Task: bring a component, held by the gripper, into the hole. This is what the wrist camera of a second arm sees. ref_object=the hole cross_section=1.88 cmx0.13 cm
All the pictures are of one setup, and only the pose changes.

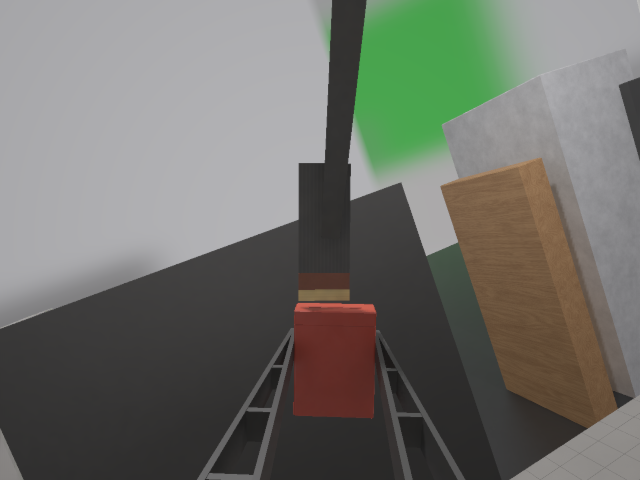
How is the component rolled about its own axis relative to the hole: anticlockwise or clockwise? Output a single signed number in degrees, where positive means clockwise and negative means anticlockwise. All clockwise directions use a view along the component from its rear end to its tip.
-6
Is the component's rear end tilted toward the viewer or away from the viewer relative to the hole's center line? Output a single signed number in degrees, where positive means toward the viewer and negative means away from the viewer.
0
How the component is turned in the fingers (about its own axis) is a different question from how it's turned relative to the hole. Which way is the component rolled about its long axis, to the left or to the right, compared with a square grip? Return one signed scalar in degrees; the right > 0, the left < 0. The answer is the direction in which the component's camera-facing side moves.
6

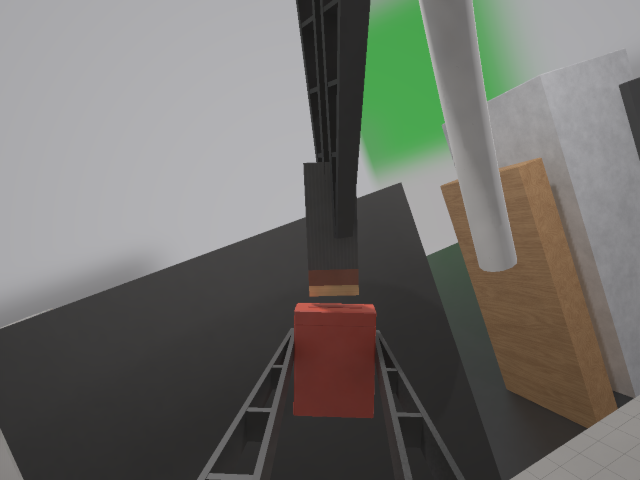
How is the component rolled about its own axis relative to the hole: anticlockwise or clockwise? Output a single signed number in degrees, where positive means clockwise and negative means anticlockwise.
0
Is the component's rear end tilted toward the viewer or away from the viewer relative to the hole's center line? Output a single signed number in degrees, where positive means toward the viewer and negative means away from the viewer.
6
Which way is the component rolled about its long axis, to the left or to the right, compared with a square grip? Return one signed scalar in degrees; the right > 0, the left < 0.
-30

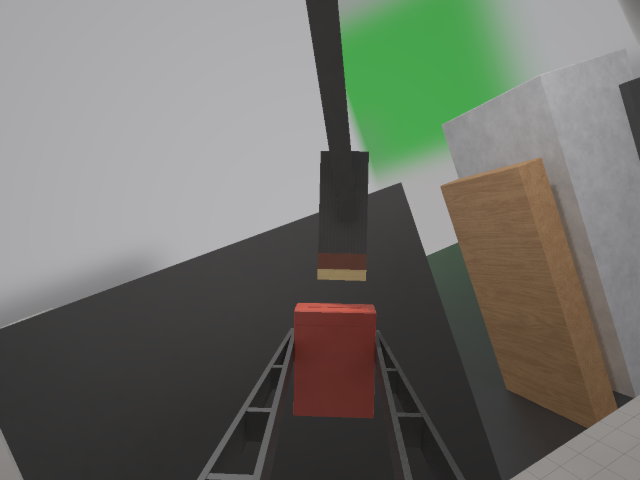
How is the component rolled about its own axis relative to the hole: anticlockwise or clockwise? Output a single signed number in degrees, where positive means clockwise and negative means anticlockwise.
2
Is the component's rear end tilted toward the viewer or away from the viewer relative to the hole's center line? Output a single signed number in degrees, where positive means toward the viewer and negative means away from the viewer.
-6
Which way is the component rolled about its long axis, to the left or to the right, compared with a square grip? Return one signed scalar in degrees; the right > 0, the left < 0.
-2

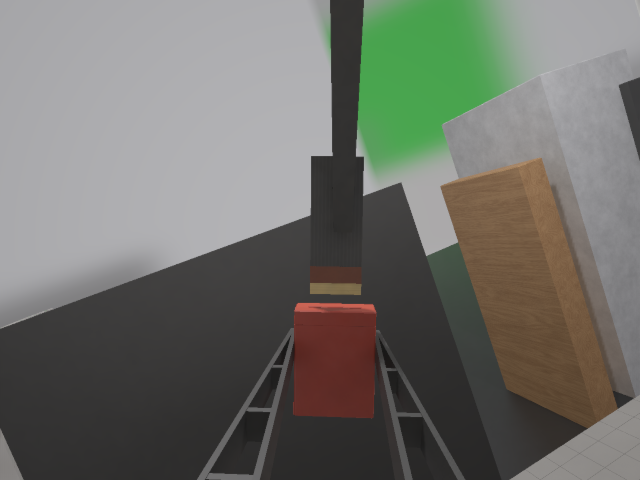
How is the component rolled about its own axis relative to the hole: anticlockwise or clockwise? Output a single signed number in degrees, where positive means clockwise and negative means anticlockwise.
0
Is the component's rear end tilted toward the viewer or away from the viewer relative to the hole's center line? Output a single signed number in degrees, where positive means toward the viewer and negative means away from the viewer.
0
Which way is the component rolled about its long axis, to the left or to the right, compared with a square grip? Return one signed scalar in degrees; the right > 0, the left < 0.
0

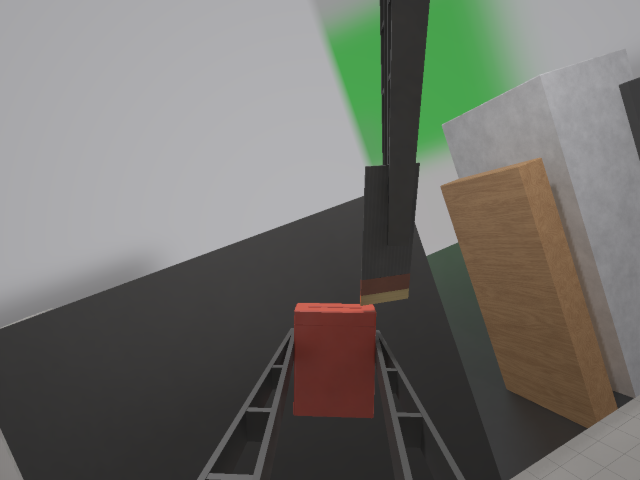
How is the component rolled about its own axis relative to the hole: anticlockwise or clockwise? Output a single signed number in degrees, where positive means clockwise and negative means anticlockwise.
-19
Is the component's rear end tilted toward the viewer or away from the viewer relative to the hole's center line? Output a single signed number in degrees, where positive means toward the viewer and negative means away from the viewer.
17
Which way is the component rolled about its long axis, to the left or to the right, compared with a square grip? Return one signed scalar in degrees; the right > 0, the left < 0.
19

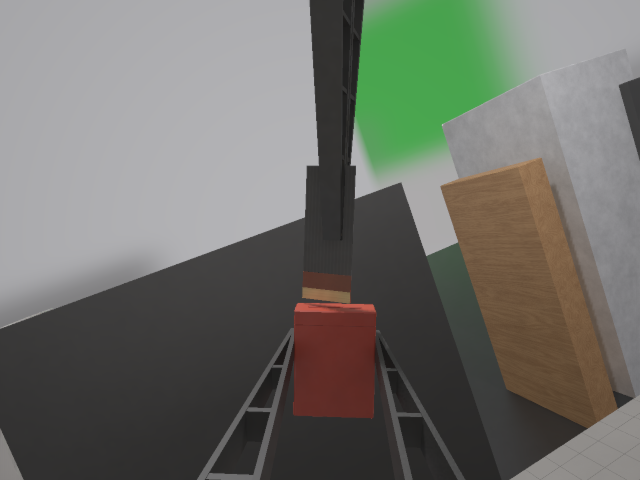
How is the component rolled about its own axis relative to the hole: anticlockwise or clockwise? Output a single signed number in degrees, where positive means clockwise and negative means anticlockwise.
17
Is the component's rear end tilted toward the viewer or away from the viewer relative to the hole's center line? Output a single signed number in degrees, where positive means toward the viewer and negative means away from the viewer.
0
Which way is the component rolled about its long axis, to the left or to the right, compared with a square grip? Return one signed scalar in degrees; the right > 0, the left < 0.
0

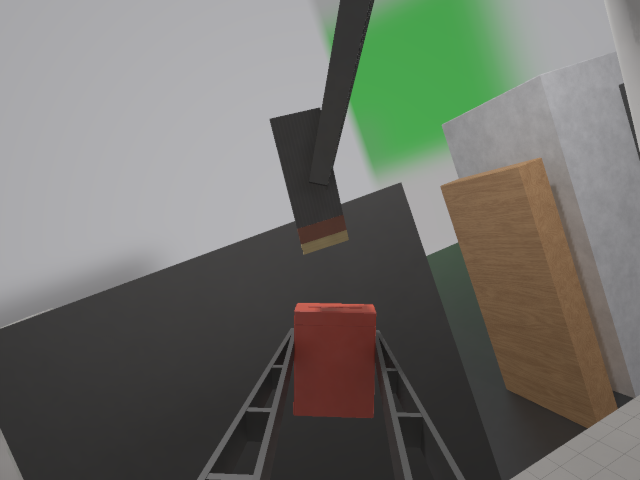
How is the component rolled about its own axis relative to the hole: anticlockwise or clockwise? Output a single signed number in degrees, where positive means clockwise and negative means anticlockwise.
-21
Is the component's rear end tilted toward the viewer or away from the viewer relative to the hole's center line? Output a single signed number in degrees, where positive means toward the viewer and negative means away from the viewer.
12
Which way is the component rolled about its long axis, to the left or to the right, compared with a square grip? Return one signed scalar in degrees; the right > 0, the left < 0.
17

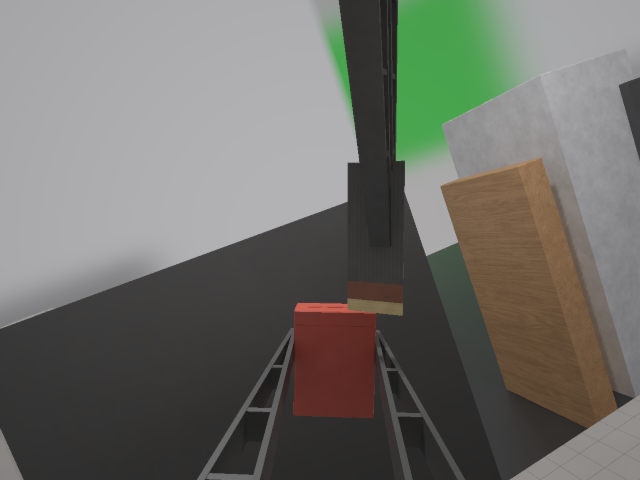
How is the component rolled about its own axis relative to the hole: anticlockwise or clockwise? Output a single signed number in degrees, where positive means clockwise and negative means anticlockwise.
19
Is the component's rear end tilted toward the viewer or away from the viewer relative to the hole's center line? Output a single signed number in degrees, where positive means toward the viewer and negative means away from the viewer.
2
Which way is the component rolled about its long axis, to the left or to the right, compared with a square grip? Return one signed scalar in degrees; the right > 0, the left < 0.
0
